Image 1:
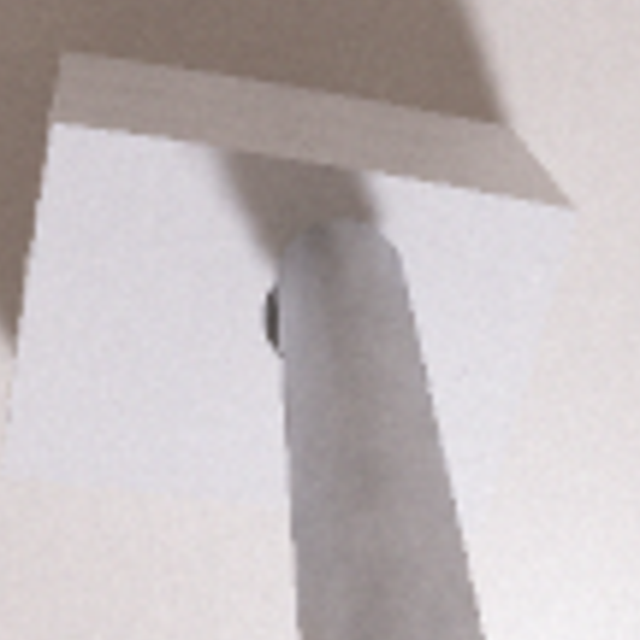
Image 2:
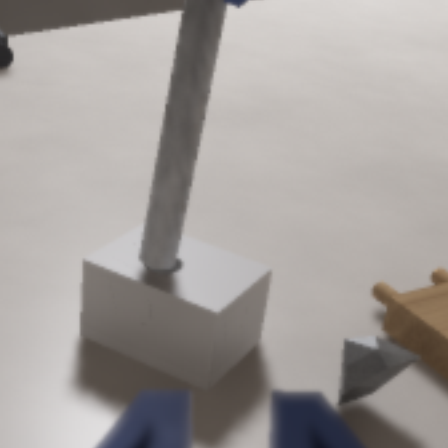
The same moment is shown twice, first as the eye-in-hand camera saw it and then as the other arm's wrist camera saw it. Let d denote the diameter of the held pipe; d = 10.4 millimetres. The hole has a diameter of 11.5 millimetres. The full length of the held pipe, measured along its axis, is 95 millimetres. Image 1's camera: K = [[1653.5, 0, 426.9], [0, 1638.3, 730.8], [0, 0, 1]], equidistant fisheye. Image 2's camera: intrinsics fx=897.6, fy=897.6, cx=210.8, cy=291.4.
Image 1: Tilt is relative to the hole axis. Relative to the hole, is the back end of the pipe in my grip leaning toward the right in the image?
No
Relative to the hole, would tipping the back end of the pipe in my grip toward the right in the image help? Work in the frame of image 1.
Yes
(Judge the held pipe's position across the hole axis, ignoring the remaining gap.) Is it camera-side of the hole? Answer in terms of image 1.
Yes.
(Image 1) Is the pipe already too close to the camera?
Yes
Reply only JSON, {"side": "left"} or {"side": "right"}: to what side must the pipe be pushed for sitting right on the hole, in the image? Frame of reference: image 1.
{"side": "left"}
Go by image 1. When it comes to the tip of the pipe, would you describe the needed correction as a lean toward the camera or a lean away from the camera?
Away
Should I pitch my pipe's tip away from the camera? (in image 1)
Yes.
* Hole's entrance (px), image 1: (331, 315)
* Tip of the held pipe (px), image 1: (339, 277)
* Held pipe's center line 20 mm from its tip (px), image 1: (355, 392)
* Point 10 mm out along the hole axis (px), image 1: (347, 362)
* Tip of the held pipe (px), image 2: (157, 260)
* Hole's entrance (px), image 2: (163, 263)
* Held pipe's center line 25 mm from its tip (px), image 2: (172, 177)
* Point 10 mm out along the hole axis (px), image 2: (166, 231)
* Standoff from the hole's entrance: 3 mm
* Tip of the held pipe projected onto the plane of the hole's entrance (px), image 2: (156, 269)
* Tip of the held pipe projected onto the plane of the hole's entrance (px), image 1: (335, 265)
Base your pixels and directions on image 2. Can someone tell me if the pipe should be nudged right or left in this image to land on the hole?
It should be nudged right.
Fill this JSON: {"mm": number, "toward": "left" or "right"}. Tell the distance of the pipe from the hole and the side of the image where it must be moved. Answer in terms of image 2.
{"mm": 2, "toward": "right"}
